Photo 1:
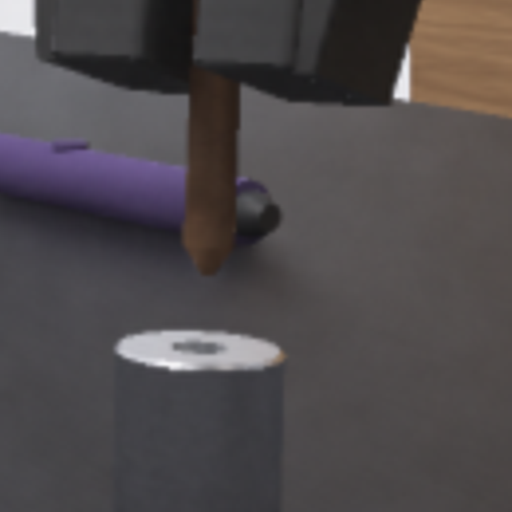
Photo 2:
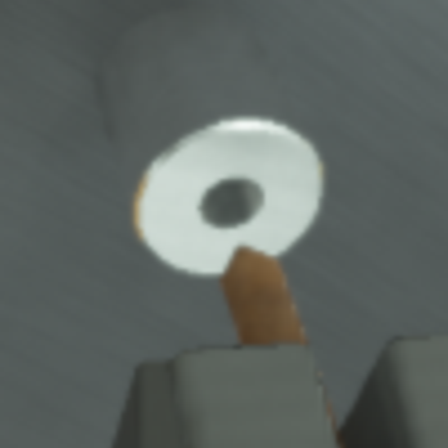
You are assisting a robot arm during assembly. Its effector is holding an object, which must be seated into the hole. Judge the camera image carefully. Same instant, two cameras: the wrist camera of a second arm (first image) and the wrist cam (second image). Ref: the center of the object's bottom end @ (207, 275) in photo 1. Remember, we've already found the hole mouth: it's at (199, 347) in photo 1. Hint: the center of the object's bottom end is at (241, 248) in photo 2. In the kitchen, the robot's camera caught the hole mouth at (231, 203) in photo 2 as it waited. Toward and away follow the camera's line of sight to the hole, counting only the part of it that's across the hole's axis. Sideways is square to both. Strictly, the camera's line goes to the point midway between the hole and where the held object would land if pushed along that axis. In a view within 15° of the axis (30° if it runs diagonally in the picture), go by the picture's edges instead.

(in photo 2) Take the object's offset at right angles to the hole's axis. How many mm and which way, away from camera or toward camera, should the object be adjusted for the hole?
1.9 mm away from the camera.
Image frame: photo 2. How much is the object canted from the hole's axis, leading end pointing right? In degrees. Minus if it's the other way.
1
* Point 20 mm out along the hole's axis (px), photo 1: (204, 131)
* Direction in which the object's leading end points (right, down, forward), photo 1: [-0.03, 1.00, 0.02]
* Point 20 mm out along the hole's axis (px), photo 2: (300, 386)
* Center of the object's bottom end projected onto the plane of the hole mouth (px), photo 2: (218, 188)
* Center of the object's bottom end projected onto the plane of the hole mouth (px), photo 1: (206, 352)
